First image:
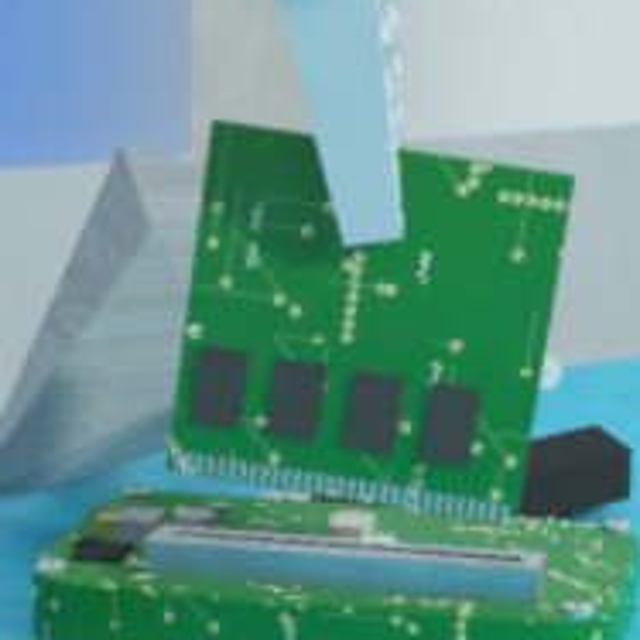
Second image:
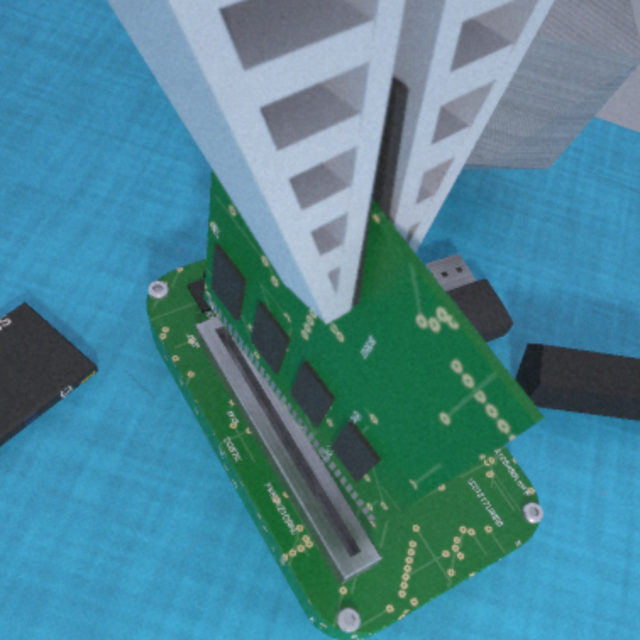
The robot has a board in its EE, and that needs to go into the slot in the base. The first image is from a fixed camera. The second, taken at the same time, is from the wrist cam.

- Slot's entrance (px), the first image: (344, 545)
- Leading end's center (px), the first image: (340, 497)
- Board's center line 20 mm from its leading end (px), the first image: (356, 391)
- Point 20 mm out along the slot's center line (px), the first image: (345, 439)
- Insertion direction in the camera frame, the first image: [0.00, 0.96, 0.27]
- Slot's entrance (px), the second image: (283, 434)
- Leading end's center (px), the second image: (290, 410)
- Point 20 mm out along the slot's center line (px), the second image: (291, 391)
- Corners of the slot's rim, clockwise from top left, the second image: (214, 329), (225, 325), (361, 551), (350, 557)
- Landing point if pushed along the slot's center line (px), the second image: (287, 427)
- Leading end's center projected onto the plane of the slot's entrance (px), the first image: (339, 542)
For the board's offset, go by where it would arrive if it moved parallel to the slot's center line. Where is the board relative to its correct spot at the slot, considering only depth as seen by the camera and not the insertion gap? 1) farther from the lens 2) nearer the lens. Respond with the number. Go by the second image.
1
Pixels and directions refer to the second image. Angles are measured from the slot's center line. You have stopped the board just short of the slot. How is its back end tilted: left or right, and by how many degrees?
Right, 6°
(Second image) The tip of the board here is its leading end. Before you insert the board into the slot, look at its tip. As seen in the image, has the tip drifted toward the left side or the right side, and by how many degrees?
The left side, 6 degrees
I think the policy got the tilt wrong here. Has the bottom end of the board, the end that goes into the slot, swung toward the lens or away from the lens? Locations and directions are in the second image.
away
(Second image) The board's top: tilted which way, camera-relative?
Toward the camera.
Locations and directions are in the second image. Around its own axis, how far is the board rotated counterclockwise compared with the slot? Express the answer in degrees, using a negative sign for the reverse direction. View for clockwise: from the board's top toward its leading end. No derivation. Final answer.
8
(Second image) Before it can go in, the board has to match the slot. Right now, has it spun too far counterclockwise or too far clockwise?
counterclockwise
